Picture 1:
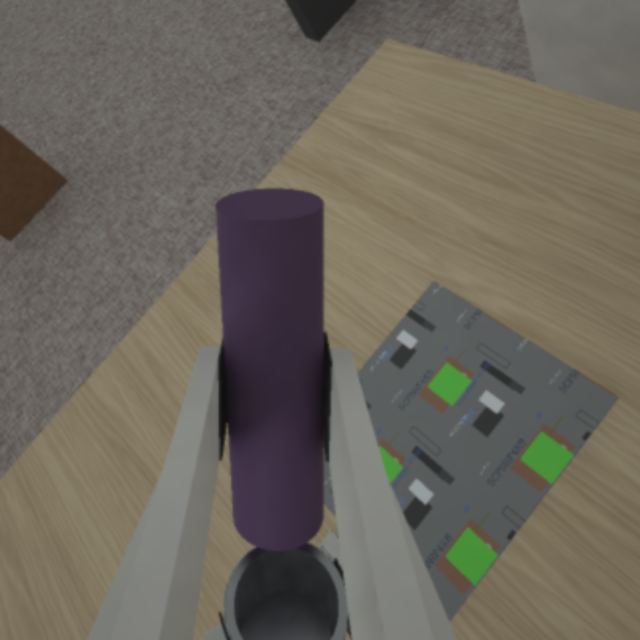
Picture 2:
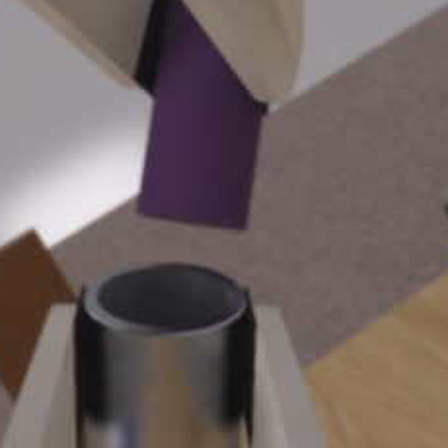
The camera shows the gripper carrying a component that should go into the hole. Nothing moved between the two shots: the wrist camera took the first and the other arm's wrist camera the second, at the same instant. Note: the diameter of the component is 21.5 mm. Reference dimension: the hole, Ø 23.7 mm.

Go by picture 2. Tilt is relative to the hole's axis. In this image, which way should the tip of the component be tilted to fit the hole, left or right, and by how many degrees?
Right, 8 degrees
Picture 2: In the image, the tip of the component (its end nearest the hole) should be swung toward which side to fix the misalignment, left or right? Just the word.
right
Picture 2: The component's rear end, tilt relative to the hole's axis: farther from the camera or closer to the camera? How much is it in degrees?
23° farther
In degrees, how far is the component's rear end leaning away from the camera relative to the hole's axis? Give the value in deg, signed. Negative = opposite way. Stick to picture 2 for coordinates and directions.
+23
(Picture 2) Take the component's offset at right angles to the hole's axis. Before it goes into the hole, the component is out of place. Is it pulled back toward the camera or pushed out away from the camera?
Pushed out
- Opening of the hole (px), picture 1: (286, 603)
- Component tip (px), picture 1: (278, 513)
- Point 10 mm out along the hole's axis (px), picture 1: (286, 588)
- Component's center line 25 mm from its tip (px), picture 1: (275, 424)
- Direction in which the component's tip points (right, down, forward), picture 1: [0.03, 0.95, 0.31]
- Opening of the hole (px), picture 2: (164, 294)
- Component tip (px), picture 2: (190, 222)
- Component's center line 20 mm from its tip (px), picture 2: (206, 119)
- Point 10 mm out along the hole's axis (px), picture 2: (165, 240)
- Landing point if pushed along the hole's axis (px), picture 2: (190, 258)
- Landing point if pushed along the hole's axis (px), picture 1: (278, 526)
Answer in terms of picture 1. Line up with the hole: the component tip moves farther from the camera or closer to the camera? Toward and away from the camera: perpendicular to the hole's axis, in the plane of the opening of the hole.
Closer
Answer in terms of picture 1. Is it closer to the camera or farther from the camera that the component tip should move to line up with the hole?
Closer
